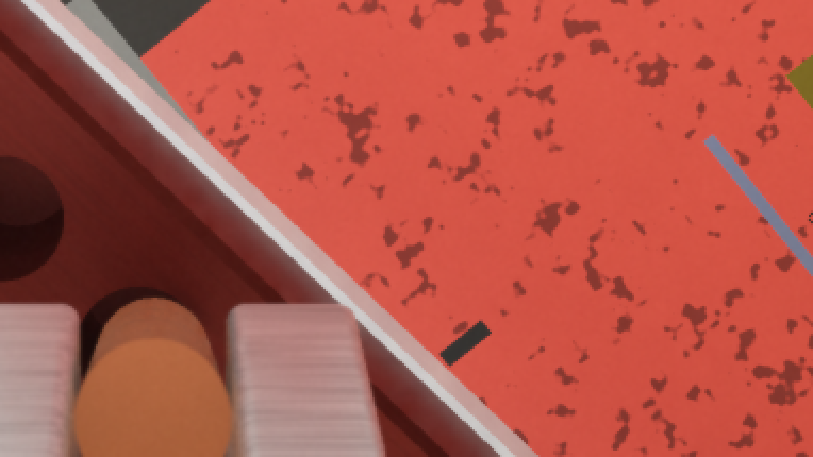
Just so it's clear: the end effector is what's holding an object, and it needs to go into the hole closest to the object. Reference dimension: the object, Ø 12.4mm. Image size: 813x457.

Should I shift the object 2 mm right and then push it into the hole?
No. That move goes the wrong way. Swing the object's back end 14 deg farther from the camera, pivoting on its tip. Move the object 2 mm left. Then slide it straight in.
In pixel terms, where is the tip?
(153, 356)
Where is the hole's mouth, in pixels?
(138, 349)
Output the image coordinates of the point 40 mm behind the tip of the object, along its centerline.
(153, 407)
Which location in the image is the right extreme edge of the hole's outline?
(202, 349)
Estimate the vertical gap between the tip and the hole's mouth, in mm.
4 mm
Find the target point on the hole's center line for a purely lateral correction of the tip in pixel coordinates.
(138, 360)
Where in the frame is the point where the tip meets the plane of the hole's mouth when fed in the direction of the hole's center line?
(153, 345)
